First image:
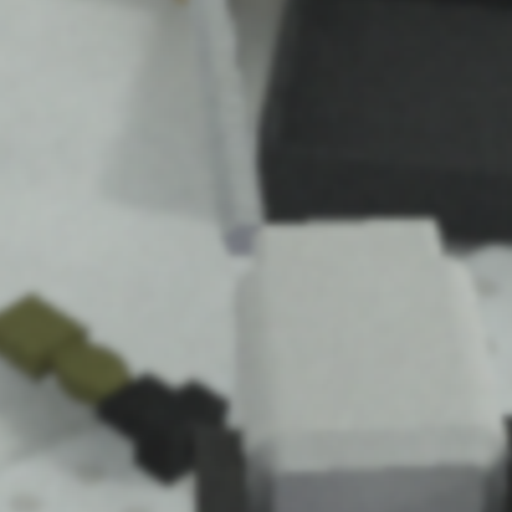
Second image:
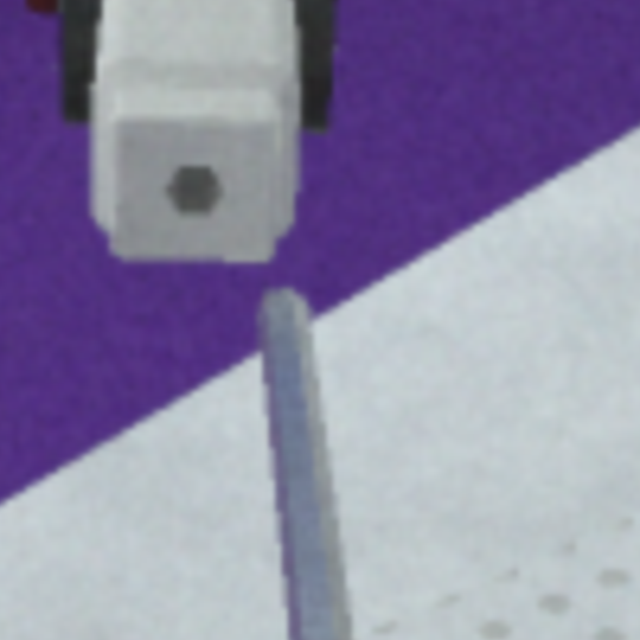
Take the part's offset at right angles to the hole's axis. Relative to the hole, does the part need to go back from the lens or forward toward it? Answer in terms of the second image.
Forward toward the lens, 3.5 mm.
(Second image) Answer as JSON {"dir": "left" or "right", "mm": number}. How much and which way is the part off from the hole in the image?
{"dir": "right", "mm": 5.8}
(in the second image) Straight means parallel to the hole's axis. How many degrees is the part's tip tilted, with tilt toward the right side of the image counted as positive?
-2°
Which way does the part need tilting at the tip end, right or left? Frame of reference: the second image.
Right
